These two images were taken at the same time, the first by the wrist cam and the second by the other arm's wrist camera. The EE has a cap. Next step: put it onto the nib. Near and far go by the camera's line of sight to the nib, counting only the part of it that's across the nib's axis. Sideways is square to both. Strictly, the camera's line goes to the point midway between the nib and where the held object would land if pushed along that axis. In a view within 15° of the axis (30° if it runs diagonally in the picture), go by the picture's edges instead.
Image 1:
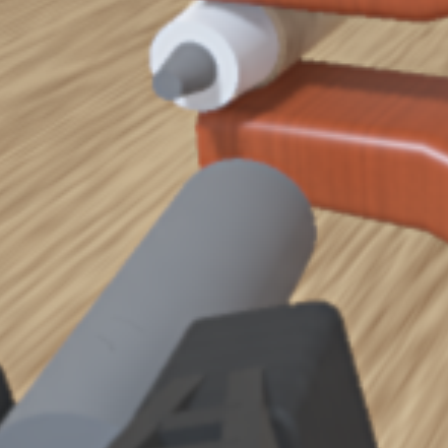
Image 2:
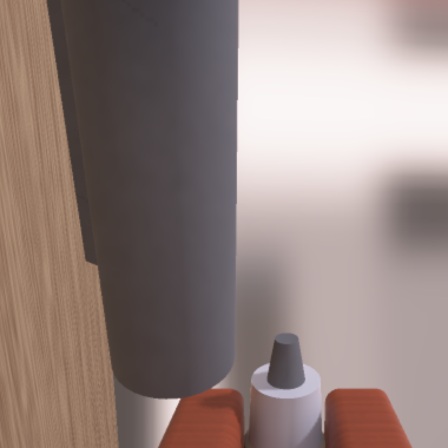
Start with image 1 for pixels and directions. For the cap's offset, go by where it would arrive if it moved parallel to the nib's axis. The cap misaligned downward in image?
Yes
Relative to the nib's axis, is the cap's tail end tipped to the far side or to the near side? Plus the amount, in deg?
near side, 10°
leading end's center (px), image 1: [245, 226]
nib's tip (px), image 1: [166, 85]
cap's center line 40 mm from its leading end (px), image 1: [116, 433]
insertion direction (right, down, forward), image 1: [0.21, -0.43, 0.88]
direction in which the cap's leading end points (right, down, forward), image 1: [0.02, -0.41, 0.91]
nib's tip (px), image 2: [286, 338]
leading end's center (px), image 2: [174, 357]
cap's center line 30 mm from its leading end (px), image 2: [156, 69]
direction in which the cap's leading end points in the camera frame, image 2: [-0.05, 0.84, 0.54]
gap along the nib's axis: 1.3 mm
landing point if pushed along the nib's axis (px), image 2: [174, 368]
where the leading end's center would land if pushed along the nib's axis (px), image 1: [251, 220]
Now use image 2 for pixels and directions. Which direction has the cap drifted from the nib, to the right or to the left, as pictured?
It has drifted to the left.
